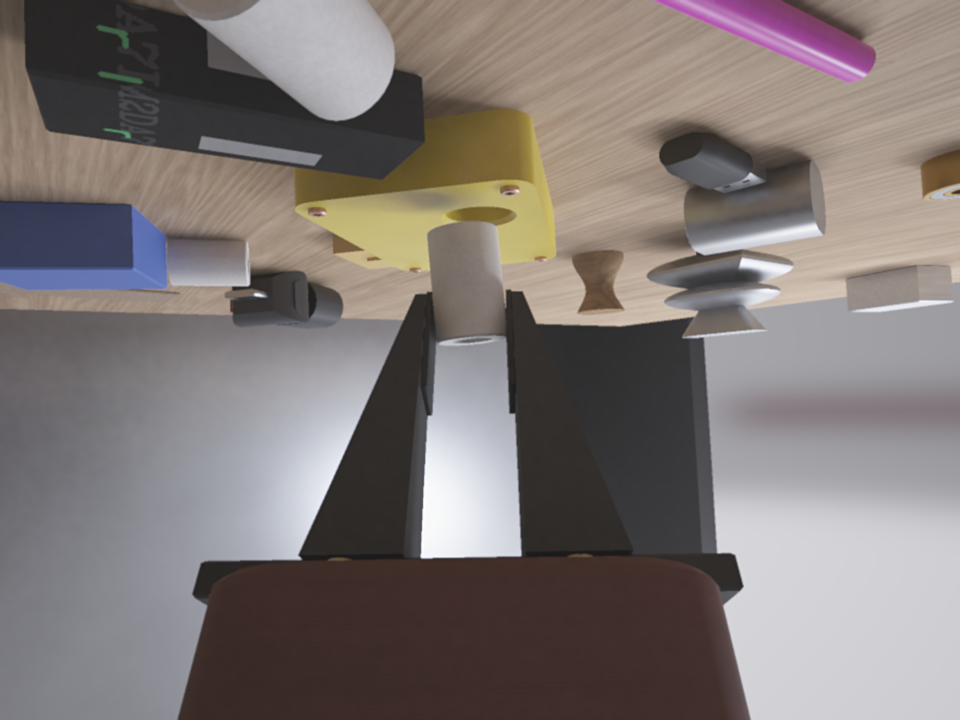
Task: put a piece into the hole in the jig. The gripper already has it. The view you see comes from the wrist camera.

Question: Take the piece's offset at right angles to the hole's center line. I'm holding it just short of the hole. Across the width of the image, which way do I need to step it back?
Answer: To the right.
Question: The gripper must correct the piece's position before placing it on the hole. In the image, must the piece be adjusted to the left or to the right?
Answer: To the right
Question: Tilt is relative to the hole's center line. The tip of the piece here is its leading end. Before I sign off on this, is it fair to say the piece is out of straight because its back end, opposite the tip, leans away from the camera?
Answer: No
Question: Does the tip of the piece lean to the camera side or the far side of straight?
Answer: It leans to the far side, by 2°.
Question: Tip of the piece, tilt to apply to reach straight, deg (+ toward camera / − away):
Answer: 2°
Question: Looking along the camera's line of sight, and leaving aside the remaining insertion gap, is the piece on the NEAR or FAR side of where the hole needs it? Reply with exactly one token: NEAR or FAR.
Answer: NEAR
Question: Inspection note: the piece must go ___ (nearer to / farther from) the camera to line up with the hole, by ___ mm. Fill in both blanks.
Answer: Farther from, 10.3 mm
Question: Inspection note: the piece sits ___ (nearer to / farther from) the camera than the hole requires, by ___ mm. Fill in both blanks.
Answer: Nearer to, 10.3 mm
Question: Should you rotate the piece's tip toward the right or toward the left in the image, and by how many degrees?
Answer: Toward the right, 3°
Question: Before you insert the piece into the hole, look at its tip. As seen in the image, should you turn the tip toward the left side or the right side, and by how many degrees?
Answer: The right side, 3 degrees
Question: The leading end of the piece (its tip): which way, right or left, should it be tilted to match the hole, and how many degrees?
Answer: Right, 3°
